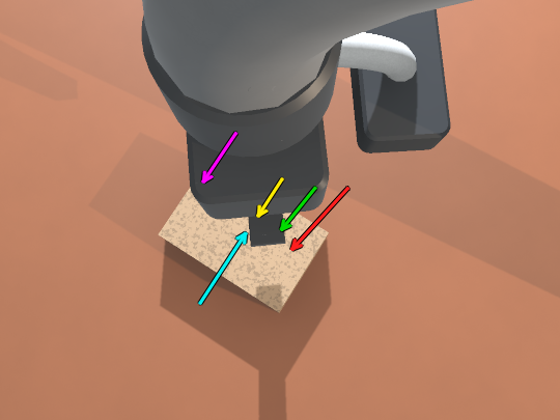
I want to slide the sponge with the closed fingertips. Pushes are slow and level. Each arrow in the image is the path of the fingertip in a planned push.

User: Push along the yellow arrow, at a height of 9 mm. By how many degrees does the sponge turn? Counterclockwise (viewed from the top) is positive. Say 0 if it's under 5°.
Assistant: 0

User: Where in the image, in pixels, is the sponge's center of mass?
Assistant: (244, 236)

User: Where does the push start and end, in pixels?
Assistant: From (282, 179) to (258, 215)
